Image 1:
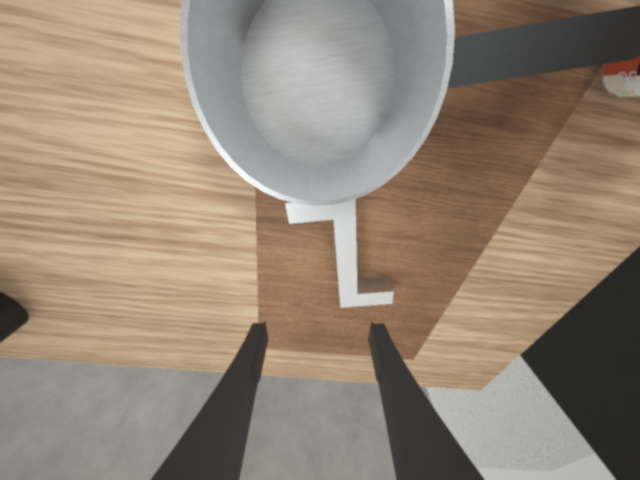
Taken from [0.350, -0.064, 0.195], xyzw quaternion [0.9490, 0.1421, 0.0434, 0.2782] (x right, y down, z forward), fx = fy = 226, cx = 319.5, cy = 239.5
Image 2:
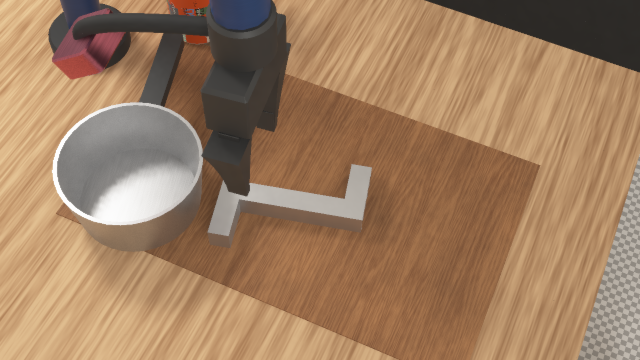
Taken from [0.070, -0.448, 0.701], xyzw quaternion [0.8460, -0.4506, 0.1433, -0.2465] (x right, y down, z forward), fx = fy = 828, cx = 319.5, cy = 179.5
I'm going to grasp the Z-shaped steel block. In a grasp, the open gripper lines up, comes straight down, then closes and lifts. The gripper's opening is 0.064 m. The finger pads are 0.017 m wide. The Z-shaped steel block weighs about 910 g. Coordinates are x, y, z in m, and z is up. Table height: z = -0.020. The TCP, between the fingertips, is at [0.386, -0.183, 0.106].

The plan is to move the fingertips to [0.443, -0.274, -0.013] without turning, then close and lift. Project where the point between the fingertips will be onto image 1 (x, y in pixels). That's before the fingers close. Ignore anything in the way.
[340, 299]

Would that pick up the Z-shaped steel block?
No.

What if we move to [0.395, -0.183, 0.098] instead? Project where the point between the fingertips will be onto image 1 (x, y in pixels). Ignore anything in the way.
[331, 322]

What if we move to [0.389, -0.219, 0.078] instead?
[310, 327]

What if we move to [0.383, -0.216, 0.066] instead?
[303, 310]

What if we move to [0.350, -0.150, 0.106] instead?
[272, 280]
